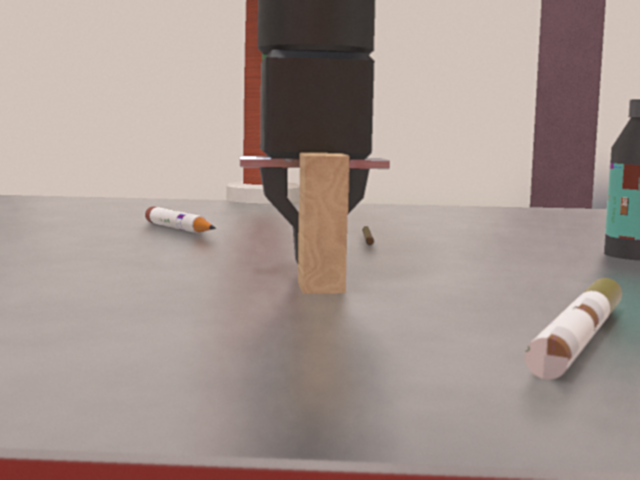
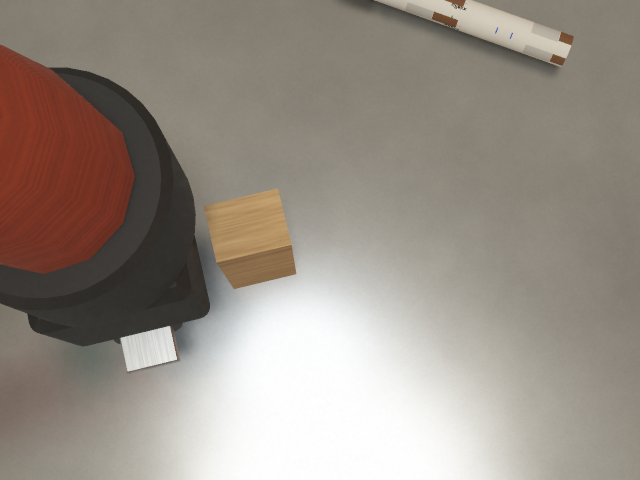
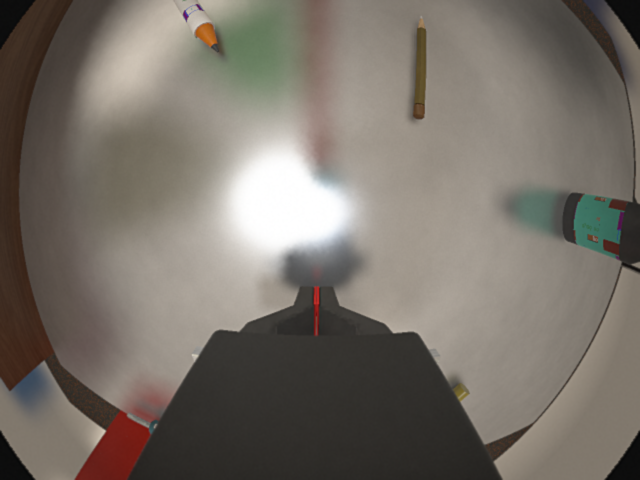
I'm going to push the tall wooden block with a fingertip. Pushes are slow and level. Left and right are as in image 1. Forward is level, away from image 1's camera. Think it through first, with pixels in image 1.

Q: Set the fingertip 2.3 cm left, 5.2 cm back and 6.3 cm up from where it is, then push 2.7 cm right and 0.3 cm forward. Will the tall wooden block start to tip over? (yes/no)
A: Center of mass: (322, 221)
Path: (272, 164) to (320, 165)
The push is 7.0 cm up, and the edge of the base is 1.2 cm past the center of mass.
Tipping takes table friction over about 0.2, and most tables have more.
Answer: yes
